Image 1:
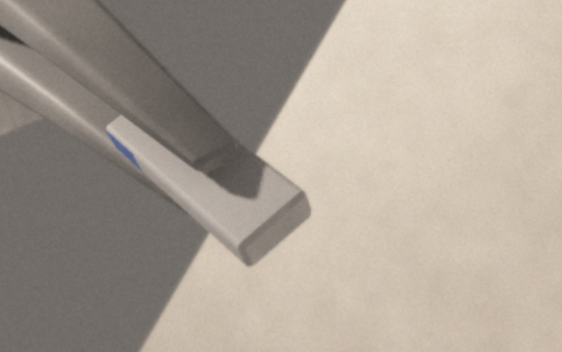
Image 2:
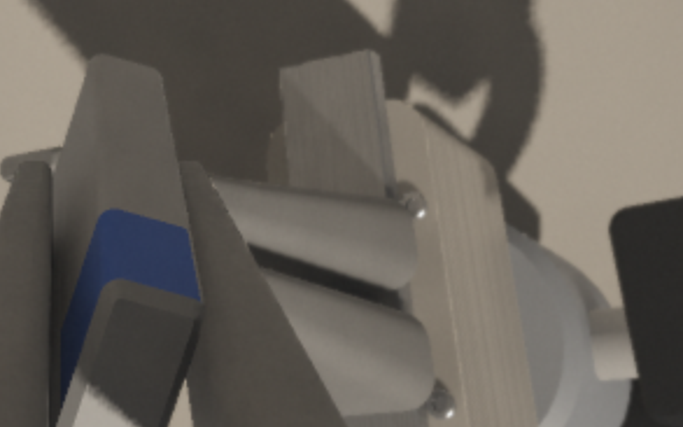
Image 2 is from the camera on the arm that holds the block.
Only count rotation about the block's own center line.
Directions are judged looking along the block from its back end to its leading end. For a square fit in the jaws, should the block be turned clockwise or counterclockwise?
Counterclockwise
